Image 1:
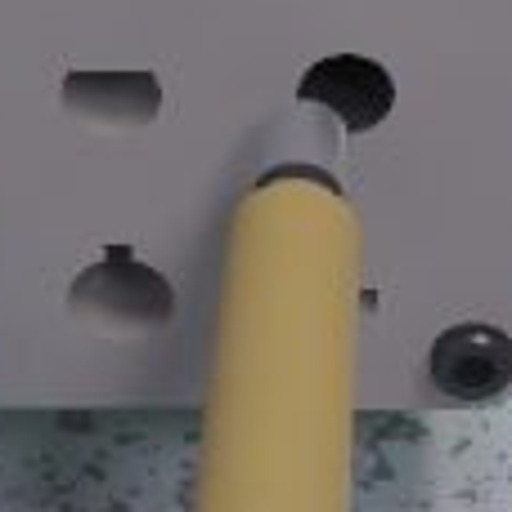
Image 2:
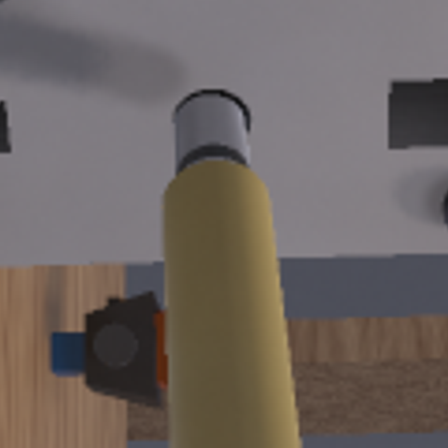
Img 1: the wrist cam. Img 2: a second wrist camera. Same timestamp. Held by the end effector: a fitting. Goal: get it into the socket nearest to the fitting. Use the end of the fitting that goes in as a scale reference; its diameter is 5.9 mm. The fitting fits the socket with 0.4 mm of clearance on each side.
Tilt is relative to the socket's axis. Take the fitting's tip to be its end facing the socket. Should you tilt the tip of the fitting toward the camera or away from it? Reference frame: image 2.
toward
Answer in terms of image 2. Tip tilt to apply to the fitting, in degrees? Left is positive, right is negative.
-2°
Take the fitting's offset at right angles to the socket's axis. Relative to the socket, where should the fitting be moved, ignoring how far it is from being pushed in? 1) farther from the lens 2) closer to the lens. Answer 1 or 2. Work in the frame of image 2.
1
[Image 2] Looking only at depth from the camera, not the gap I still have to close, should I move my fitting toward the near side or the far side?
Toward the far side.
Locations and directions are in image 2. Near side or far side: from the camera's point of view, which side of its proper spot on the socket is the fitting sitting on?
Near side
